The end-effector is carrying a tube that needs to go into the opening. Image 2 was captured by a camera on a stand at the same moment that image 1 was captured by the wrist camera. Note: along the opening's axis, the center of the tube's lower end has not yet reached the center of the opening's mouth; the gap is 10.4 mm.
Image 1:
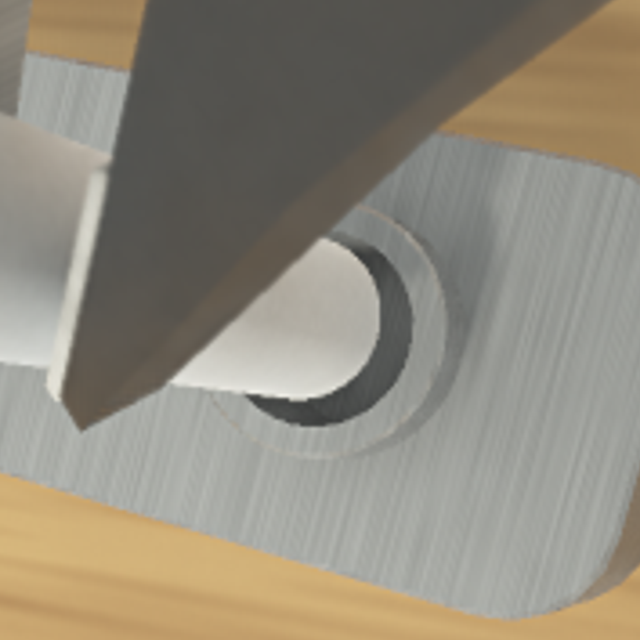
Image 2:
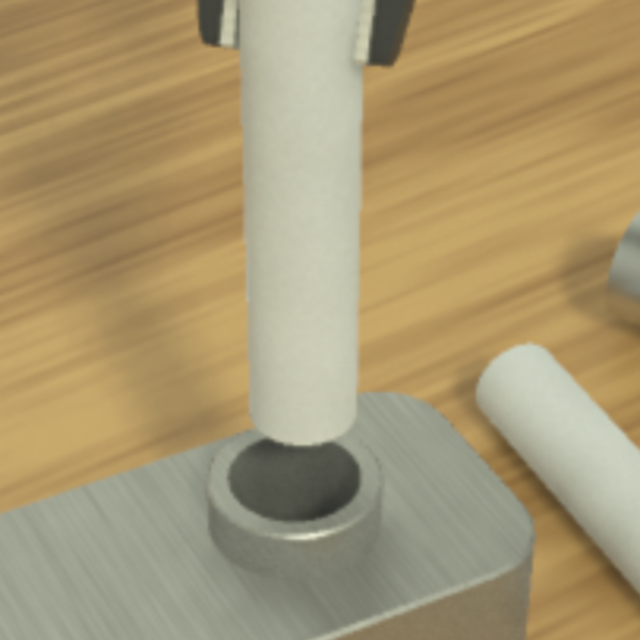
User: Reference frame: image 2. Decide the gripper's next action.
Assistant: It's lined up and straight, so guide it straight in.
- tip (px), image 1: [300, 317]
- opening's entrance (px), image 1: [314, 328]
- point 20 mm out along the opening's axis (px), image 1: [245, 311]
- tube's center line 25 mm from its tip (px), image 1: [202, 292]
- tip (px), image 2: [303, 410]
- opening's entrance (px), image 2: [294, 476]
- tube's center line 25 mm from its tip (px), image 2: [302, 252]
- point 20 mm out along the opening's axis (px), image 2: [293, 358]
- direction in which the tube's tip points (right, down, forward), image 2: [0.01, 0.72, 0.70]
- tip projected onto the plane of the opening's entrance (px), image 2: [303, 470]
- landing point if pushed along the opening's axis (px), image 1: [333, 326]

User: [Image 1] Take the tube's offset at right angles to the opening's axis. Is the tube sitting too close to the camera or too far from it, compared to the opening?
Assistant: Too close

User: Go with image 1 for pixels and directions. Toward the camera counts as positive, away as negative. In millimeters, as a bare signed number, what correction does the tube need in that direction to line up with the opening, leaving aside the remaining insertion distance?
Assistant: -1.6
